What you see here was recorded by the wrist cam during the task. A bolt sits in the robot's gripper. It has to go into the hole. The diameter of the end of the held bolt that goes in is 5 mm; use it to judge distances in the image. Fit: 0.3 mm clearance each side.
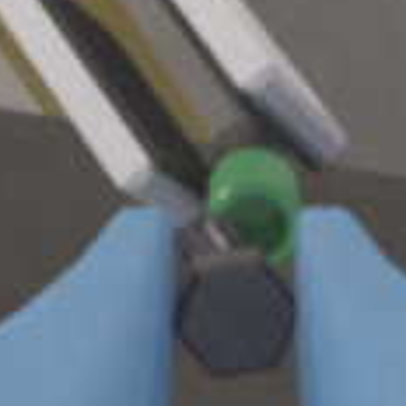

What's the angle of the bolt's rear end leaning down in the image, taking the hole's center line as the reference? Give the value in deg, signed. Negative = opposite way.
0
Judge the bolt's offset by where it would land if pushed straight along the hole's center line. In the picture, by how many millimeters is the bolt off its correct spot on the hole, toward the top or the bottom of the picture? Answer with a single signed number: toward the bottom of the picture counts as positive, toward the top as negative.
-0.7 mm
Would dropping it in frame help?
Yes
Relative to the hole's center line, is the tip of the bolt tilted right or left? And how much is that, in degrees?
left, 5°
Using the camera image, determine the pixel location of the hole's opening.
(255, 227)
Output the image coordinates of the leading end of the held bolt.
(210, 240)
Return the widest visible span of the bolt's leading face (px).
60 px
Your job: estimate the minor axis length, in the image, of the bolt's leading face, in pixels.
57 px
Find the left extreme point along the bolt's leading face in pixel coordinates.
(180, 240)
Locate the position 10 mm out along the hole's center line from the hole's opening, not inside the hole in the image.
(256, 251)
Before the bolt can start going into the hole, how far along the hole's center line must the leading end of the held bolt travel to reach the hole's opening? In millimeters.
Unclear from nearly end-on: about 0 to 17 mm. A side view would settle it.
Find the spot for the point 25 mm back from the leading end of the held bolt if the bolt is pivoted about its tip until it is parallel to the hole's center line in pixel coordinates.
(205, 314)
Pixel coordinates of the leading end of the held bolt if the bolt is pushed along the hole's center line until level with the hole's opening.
(211, 219)
